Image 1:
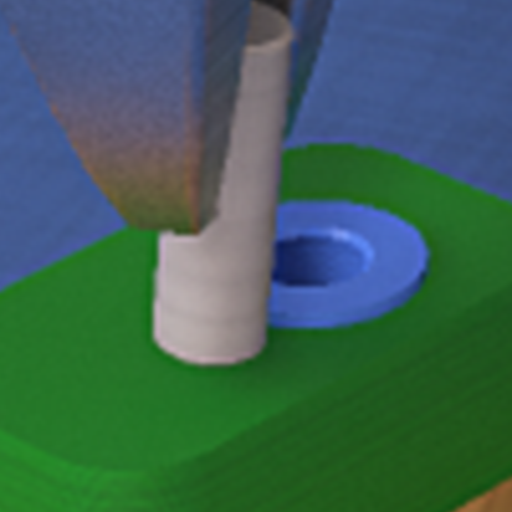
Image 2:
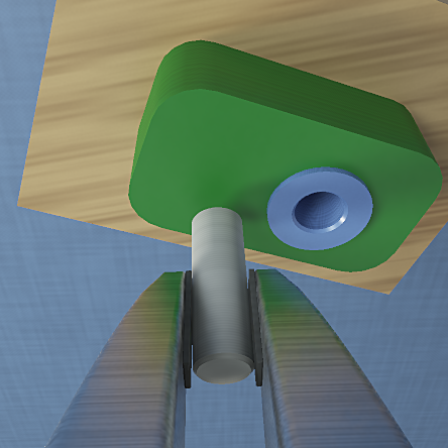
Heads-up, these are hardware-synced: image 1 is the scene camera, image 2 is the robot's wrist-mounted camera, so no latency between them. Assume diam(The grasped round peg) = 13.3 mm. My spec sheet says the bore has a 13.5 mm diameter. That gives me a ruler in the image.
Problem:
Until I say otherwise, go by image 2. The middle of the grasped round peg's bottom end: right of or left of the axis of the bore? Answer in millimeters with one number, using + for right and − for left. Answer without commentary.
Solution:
-27
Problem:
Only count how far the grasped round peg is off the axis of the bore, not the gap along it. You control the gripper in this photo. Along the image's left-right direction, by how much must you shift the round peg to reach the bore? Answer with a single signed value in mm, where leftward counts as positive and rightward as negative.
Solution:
-27 mm
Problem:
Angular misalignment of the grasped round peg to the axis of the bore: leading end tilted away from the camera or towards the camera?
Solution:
towards
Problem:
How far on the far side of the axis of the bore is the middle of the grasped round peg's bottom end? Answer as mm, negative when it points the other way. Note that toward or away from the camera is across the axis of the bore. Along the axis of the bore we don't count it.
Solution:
-4
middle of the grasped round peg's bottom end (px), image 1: (208, 339)
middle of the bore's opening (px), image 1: (310, 256)
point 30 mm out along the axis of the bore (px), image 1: (301, 32)
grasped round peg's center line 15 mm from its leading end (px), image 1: (218, 227)
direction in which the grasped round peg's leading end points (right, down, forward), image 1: [-0.07, 0.93, 0.36]
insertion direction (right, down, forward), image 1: [0.04, 0.95, 0.32]
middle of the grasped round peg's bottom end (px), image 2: (216, 221)
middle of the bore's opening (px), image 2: (319, 213)
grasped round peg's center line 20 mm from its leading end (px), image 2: (219, 285)
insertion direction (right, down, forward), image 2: [-0.02, -0.61, 0.79]
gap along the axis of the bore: 3 mm
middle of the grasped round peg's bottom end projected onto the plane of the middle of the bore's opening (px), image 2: (216, 213)
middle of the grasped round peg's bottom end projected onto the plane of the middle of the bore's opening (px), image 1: (210, 364)
